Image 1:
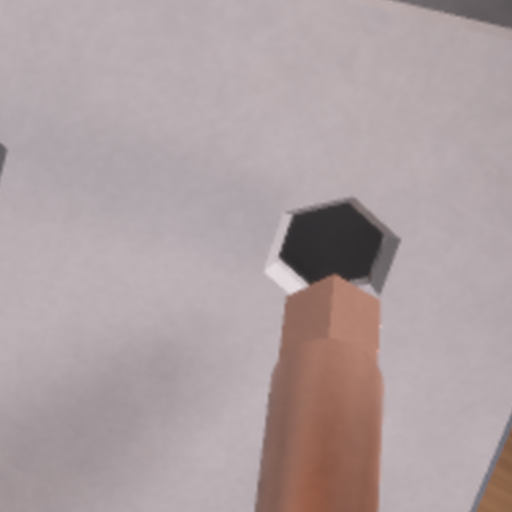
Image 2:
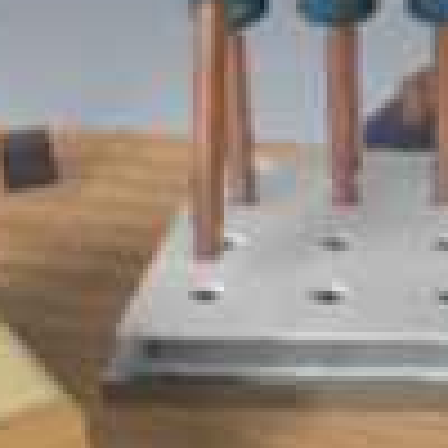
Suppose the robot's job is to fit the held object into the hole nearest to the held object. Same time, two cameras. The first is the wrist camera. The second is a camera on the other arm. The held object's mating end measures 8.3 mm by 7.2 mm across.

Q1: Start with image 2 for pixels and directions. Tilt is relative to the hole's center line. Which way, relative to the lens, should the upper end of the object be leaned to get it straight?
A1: Away from the lens
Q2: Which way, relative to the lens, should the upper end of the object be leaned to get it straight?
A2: Away from the lens
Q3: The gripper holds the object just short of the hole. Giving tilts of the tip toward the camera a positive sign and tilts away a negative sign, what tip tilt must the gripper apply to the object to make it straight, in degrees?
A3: +2°
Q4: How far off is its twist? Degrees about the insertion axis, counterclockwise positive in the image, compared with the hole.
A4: +15
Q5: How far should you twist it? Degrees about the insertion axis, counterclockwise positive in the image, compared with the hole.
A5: -15
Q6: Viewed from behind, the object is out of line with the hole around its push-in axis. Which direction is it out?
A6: Counterclockwise
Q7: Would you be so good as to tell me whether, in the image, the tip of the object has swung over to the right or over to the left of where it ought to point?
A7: It has swung 6° over to the left.
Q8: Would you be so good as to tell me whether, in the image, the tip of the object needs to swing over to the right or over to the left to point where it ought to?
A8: It needs to swing 6° over to the right.
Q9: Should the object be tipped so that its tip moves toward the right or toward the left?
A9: Its tip should move toward the right.
